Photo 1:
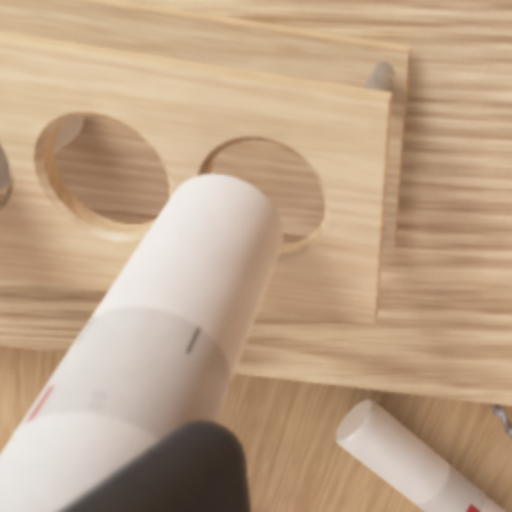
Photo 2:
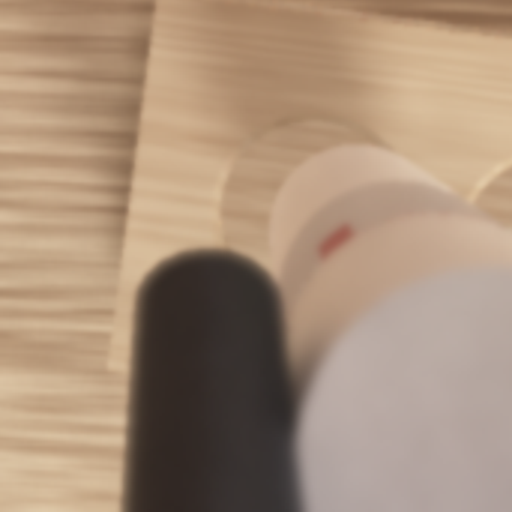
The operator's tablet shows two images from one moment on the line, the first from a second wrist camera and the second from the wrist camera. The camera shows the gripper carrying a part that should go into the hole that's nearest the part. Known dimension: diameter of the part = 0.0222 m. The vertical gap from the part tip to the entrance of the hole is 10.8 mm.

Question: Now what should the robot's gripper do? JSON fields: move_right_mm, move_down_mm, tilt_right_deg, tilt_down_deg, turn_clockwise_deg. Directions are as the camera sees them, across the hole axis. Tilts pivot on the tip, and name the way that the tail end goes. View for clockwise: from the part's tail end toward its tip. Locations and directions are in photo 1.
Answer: {"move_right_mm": 4.5, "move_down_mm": -0.1, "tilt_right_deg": -2, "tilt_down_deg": -4, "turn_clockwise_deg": 0}
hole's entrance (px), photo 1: (263, 202)
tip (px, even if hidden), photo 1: (227, 224)
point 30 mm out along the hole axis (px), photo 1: (221, 268)
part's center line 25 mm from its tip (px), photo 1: (192, 293)
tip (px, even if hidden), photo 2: (357, 232)
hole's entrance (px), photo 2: (314, 216)
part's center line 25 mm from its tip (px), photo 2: (378, 266)
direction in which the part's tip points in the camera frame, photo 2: [0.10, 0.07, 0.99]
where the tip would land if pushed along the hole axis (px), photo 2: (348, 215)
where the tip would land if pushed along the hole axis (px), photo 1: (242, 202)
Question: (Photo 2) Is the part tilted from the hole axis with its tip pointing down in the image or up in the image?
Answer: down
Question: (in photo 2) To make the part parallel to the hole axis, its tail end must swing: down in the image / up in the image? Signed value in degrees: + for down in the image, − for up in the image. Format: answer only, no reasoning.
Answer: 4
